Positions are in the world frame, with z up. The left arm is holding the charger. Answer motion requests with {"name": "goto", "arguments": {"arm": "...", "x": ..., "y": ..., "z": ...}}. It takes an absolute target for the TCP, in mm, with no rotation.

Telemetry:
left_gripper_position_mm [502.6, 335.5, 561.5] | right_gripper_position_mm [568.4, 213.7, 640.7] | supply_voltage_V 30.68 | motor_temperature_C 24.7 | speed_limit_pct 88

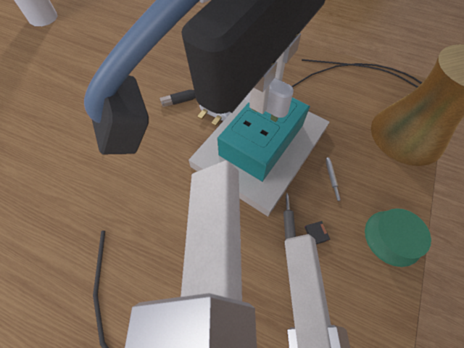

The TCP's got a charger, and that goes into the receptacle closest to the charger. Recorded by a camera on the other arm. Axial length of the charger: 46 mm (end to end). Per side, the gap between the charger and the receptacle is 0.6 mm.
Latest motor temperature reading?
24.7 C
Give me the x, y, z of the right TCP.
[568.4, 213.7, 640.7]
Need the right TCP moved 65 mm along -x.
{"name": "goto", "arguments": {"arm": "right", "x": 503.4, "y": 213.7, "z": 640.7}}
